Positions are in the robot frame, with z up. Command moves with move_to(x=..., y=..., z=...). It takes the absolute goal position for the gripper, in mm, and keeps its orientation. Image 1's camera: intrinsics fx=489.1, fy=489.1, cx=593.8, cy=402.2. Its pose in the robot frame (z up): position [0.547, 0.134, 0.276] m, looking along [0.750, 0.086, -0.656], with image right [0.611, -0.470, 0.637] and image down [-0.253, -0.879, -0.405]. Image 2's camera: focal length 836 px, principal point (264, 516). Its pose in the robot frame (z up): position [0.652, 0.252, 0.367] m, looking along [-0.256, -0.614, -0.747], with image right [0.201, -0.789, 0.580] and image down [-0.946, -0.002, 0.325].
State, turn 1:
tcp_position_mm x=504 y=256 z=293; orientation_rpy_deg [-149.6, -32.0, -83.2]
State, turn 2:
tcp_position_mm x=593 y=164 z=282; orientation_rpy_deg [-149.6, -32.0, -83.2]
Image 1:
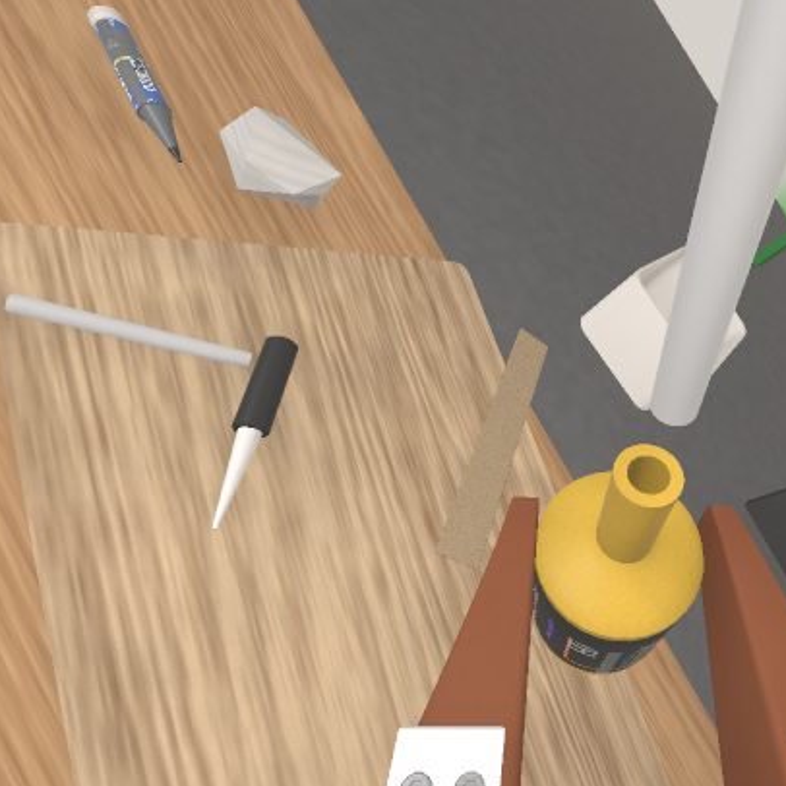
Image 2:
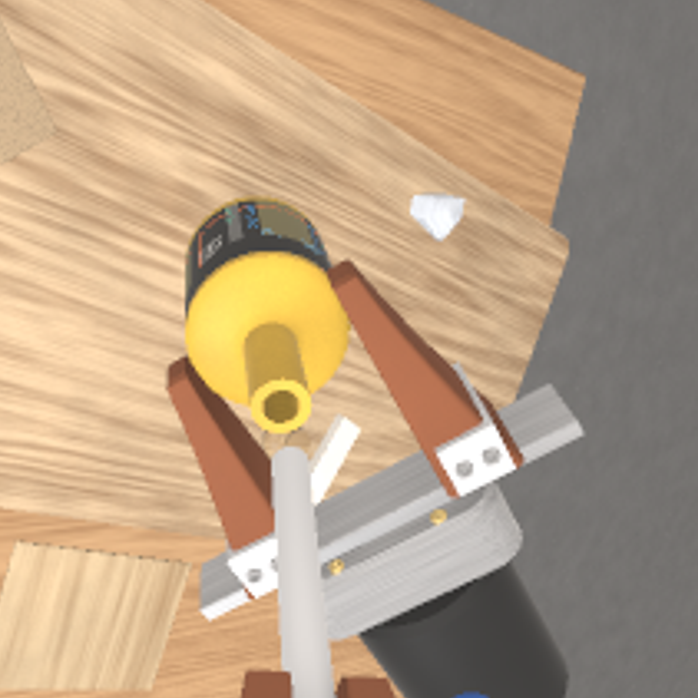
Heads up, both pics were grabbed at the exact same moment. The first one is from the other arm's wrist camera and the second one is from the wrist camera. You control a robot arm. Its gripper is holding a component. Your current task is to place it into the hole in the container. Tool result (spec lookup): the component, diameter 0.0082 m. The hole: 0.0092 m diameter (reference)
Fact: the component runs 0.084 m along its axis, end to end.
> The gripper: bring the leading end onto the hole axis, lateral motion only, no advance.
move_to(x=593, y=164, z=282)
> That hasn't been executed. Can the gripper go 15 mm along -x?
move_to(x=578, y=164, z=282)
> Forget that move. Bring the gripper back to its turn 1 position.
move_to(x=504, y=256, z=293)
